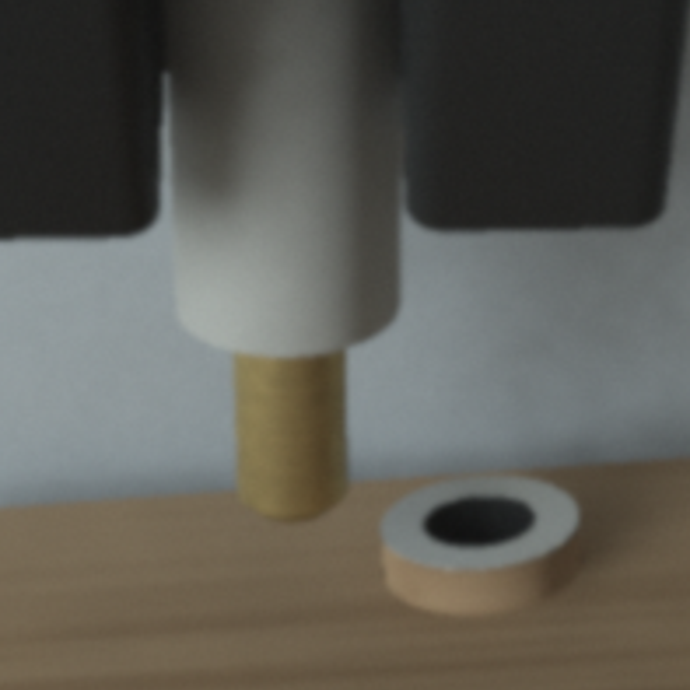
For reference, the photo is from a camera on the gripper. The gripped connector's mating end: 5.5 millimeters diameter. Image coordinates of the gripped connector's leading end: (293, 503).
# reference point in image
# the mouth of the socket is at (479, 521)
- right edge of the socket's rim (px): (536, 515)
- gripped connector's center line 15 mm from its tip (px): (286, 228)
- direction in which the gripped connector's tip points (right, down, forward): [0.03, 0.86, 0.51]
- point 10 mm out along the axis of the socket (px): (463, 342)
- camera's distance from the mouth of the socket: 14.6 cm
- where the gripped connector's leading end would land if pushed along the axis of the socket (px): (300, 565)
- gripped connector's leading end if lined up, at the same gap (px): (473, 459)
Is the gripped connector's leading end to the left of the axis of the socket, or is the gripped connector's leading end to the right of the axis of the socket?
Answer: left
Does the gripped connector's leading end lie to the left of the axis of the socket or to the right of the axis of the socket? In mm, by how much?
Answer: left, 9.2 mm
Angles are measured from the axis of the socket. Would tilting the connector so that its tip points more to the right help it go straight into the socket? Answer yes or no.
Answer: yes
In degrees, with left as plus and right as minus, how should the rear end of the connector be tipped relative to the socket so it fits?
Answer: +5°
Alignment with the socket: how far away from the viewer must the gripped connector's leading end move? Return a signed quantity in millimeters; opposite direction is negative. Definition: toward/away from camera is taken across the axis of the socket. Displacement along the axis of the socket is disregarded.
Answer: 2.8
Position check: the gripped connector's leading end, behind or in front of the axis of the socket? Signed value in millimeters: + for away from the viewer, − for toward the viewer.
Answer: -2.8
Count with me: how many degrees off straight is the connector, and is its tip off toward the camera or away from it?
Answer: 4 degrees, away from the camera.
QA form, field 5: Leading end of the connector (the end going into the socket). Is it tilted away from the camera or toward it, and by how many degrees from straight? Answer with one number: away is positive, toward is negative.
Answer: 4°
